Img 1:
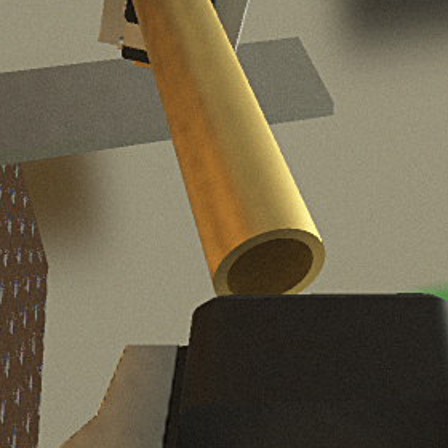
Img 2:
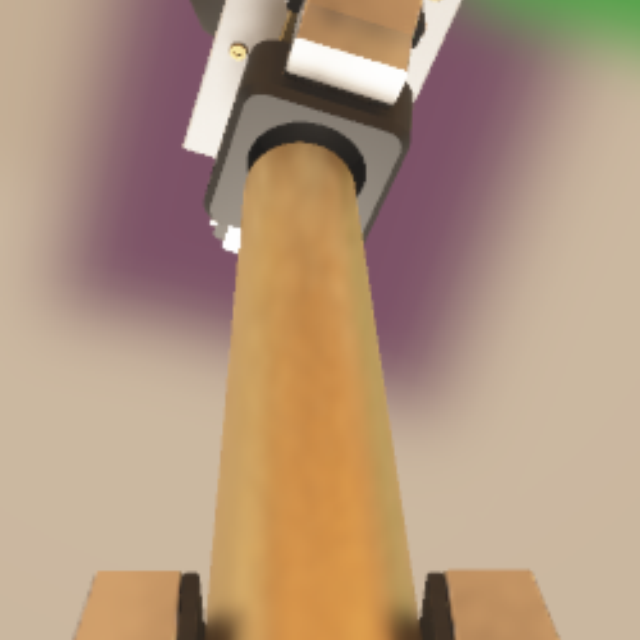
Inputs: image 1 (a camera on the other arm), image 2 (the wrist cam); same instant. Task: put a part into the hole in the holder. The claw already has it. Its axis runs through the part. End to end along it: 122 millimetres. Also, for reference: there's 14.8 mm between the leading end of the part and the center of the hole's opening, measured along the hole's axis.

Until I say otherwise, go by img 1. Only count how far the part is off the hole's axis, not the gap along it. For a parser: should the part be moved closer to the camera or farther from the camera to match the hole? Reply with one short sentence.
It should be moved farther from the camera.
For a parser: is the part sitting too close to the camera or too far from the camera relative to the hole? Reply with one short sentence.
It is too close to the camera.
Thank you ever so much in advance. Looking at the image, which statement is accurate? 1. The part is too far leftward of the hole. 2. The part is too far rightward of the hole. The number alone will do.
1
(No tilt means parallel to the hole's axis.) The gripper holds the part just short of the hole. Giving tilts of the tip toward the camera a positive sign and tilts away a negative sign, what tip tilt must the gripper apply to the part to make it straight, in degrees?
-3°
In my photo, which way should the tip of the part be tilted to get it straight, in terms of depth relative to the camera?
Away from the camera
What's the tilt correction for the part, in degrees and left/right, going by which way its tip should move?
19° left
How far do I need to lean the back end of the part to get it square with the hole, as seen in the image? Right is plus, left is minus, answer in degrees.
19°
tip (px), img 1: (270, 270)
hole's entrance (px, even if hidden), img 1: (305, 350)
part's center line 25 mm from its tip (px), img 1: (235, 176)
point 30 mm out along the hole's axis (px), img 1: (304, 209)
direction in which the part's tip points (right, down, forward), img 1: [0.33, 0.57, -0.76]
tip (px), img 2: (299, 194)
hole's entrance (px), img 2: (306, 169)
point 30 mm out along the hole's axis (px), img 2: (287, 274)
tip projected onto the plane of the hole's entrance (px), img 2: (308, 146)
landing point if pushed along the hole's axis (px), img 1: (267, 346)
